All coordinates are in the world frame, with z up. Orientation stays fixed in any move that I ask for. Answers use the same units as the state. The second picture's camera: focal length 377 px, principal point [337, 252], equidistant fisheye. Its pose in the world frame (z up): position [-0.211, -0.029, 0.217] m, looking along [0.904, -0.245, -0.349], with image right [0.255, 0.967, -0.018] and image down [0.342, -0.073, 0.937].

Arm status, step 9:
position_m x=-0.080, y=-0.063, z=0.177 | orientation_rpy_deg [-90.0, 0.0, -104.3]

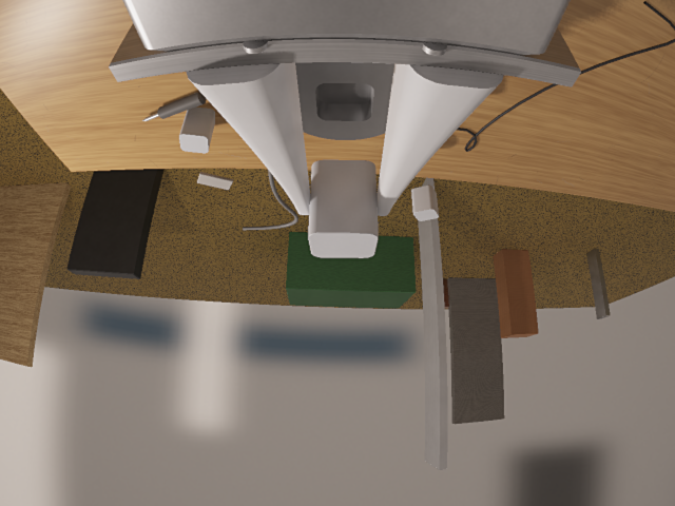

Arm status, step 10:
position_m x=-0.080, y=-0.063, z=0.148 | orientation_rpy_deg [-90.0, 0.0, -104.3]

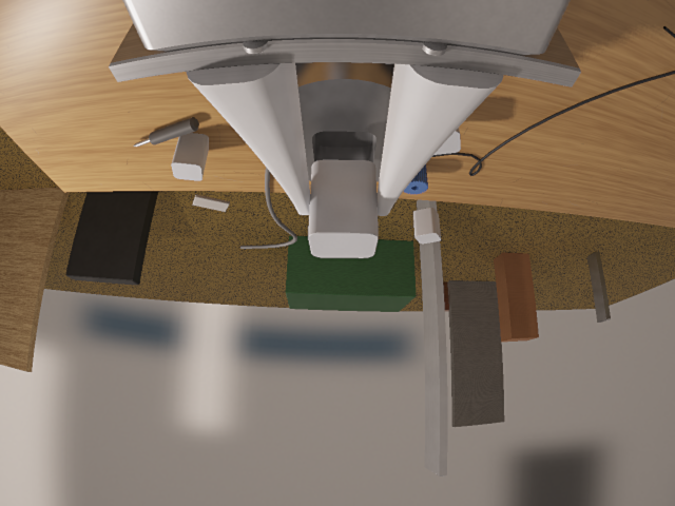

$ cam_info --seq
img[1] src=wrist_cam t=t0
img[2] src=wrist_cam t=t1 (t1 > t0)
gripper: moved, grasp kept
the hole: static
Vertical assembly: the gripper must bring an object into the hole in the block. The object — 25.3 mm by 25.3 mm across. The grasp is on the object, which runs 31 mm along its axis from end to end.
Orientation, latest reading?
[-90.0, 0.0, -104.3]
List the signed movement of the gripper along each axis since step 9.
x=0.000, y=0.000, z=-0.029
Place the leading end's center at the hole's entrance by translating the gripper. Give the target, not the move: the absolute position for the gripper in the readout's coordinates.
x=-0.080, y=-0.063, z=0.134
